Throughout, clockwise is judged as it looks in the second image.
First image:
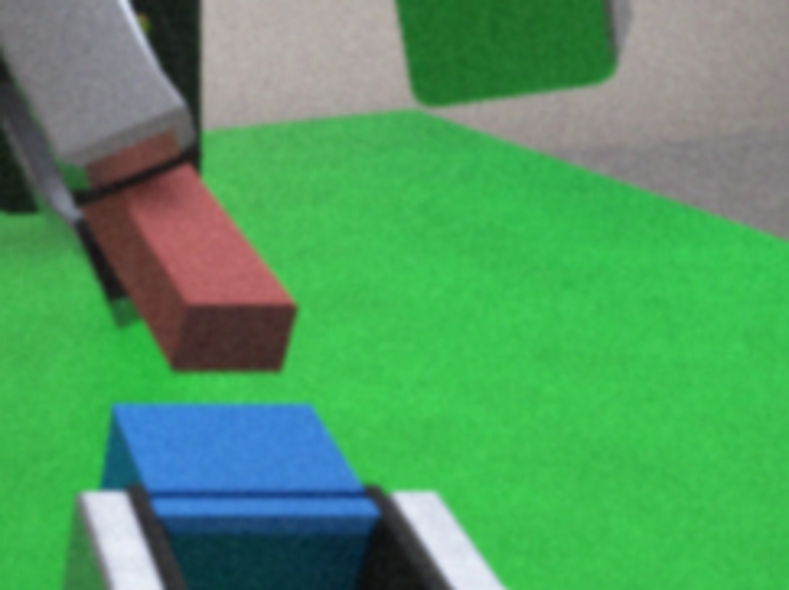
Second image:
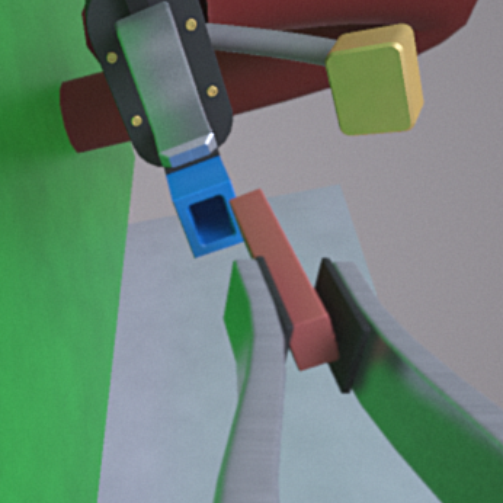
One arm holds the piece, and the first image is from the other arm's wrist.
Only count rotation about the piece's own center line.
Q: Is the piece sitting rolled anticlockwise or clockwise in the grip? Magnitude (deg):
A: anticlockwise, 26 degrees
